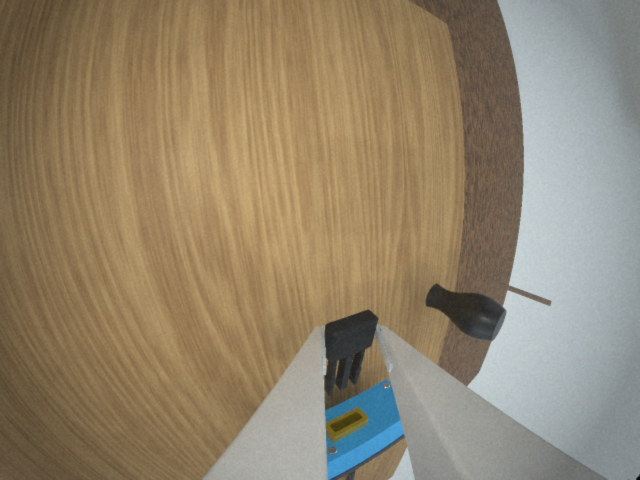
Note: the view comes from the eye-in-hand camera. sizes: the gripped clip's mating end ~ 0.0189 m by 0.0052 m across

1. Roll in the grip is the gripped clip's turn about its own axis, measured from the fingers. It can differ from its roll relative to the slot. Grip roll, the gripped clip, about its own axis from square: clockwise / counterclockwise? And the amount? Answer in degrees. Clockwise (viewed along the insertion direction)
Counterclockwise, 28 degrees
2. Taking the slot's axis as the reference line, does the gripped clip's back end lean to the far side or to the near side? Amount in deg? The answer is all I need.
Near side, 7 degrees
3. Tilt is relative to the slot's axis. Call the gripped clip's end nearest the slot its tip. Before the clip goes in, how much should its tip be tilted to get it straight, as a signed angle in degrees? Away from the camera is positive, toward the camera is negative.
-7°
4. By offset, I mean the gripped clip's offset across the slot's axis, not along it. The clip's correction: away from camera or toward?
Toward the camera.
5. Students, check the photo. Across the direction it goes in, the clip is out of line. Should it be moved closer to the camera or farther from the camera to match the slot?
Closer
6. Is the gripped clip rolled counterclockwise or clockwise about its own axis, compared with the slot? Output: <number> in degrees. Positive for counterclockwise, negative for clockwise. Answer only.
-3
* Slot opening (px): [346, 421]
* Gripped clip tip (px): [340, 386]
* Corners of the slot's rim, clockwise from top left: [328, 425], [357, 411], [363, 417], [334, 432]
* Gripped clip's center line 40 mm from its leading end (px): [350, 333]
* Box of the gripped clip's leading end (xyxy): [323, 377, 356, 396]
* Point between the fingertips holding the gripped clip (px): [349, 329]
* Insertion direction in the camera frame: [-0.02, 0.97, 0.24]
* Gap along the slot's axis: 26.8 mm
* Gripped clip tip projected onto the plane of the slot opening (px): [337, 414]
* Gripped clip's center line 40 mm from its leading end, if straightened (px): [347, 326]
